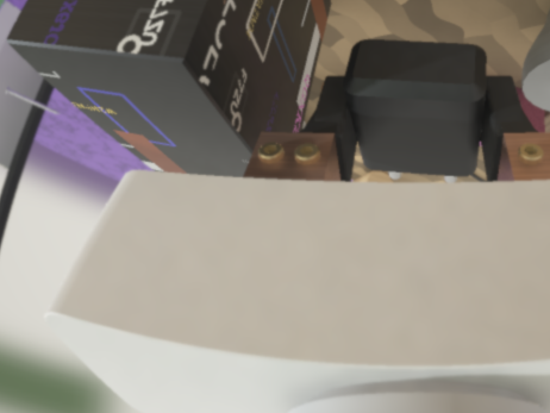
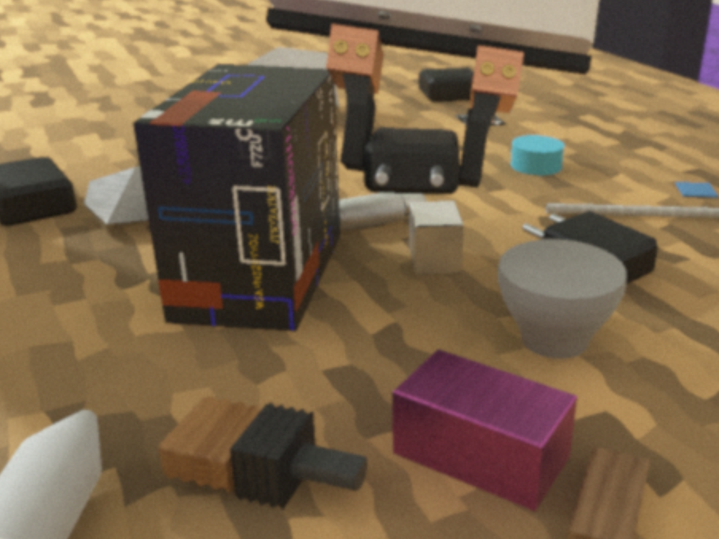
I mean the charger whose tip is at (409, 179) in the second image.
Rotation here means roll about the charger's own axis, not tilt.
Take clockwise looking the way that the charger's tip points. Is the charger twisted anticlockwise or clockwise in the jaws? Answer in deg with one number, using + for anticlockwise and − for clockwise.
-6

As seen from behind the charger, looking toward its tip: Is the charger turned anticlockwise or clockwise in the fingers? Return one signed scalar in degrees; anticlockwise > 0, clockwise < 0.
-6
